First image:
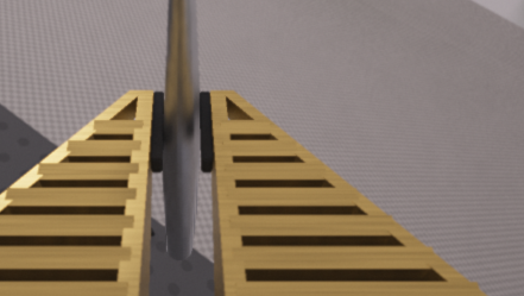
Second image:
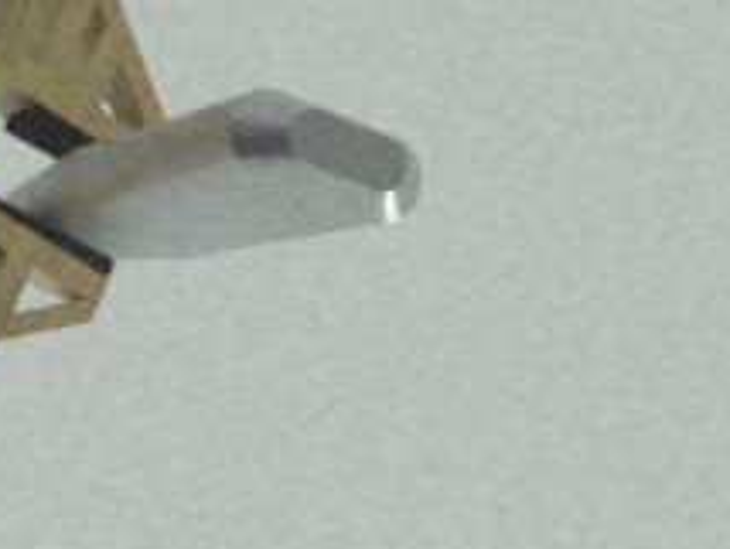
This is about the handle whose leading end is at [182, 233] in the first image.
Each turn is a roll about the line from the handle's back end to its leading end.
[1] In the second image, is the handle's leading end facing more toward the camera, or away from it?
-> toward
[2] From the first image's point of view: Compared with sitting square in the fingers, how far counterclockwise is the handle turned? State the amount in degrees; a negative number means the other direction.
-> -8
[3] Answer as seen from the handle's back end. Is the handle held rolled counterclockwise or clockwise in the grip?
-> clockwise
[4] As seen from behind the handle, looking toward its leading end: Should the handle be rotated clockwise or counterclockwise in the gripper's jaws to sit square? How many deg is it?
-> counterclockwise, 8°
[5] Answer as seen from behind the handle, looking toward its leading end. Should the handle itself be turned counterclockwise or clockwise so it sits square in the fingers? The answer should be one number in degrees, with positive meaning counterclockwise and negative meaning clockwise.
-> 8
